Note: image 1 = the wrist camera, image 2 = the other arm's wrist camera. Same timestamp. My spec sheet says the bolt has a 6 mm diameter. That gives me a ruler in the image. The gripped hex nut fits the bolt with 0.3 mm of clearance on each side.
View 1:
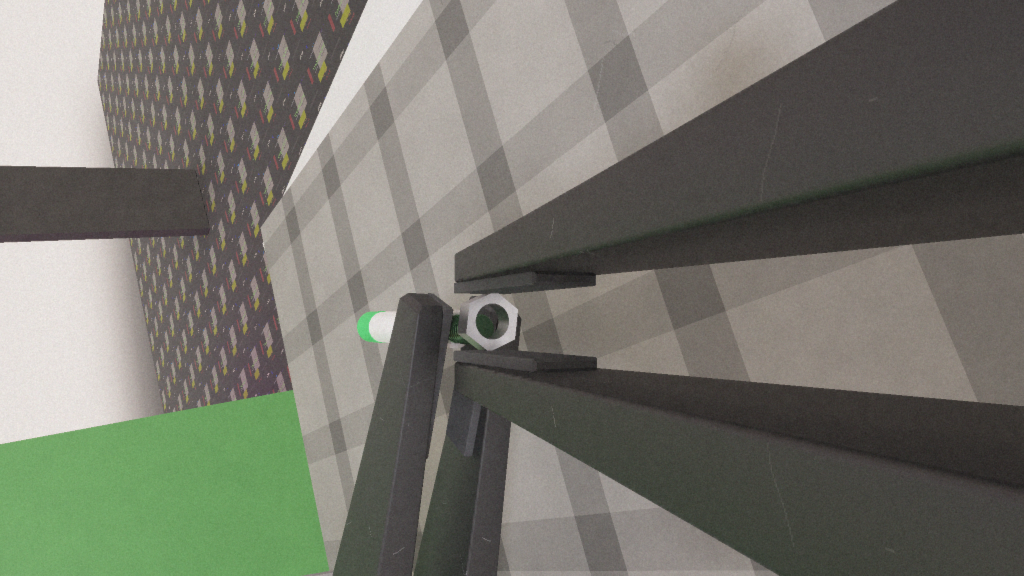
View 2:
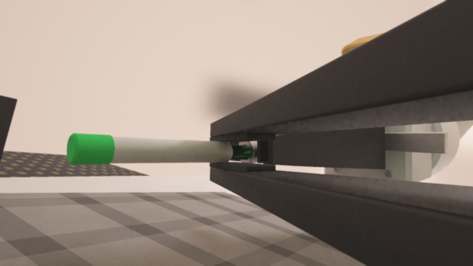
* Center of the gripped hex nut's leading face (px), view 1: [482, 321]
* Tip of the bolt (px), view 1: [481, 329]
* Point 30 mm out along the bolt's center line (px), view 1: [572, 332]
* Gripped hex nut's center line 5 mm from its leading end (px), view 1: [492, 321]
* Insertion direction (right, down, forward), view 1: [-0.50, 0.05, 0.87]
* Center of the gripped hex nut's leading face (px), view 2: [245, 152]
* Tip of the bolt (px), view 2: [246, 152]
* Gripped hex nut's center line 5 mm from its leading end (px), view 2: [253, 151]
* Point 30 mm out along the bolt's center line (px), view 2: [291, 153]
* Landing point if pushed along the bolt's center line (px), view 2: [244, 152]
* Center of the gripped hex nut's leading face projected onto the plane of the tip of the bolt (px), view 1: [480, 321]
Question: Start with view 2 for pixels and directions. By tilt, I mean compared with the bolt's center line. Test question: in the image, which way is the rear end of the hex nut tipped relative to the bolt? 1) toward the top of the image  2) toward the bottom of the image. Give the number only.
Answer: 1
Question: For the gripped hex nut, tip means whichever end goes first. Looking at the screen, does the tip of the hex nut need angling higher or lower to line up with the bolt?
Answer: Higher
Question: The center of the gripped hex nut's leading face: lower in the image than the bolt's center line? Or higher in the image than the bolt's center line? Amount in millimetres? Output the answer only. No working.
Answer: 0.1 mm higher
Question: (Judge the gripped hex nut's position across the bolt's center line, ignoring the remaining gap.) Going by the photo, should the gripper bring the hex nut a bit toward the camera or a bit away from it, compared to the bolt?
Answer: A bit toward the camera, 1.6 mm.
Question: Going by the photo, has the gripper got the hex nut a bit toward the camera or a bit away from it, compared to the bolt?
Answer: A bit away from the camera, 1.6 mm.
